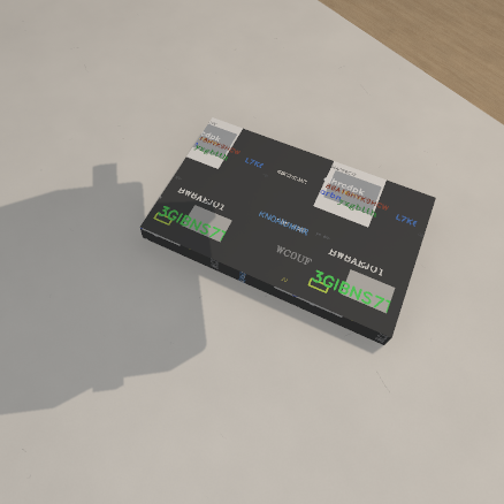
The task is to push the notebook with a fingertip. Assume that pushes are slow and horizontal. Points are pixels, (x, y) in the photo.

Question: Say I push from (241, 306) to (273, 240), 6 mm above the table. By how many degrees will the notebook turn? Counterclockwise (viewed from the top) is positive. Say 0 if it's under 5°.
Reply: 0

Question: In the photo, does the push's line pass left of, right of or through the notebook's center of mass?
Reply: Through it

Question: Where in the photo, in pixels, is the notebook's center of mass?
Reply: (288, 217)

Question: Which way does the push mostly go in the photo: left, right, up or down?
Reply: up
